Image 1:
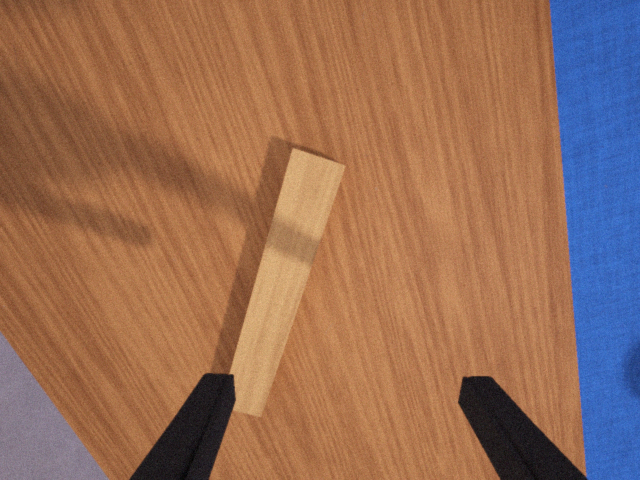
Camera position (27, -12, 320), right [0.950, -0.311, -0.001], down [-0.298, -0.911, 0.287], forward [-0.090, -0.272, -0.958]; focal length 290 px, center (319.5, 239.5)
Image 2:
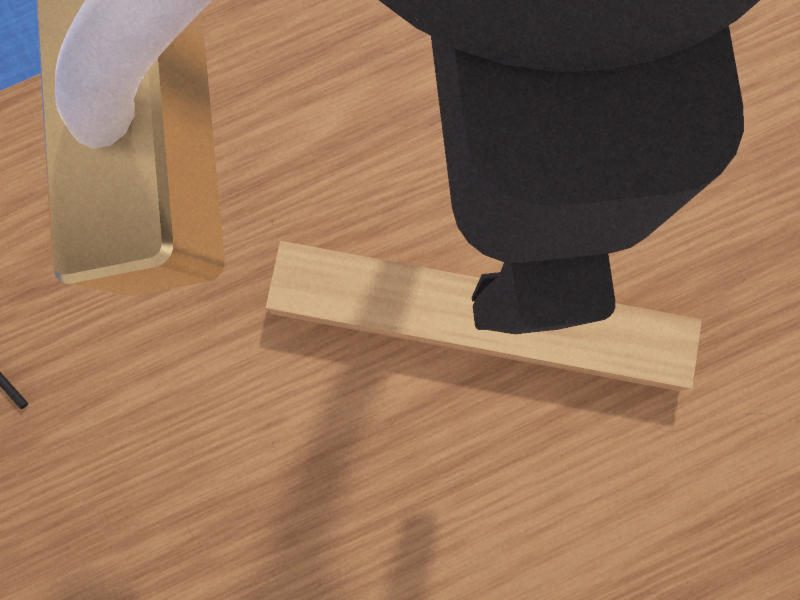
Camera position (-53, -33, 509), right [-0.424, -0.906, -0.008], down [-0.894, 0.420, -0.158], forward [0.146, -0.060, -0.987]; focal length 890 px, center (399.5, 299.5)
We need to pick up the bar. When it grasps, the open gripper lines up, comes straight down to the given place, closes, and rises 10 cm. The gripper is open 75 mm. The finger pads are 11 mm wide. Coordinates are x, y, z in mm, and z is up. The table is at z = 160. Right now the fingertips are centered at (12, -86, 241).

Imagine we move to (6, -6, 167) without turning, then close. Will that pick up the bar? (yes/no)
yes

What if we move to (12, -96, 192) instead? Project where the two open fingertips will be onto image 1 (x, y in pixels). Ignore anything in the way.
(270, 326) and (418, 327)

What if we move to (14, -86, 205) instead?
(260, 323) and (425, 325)
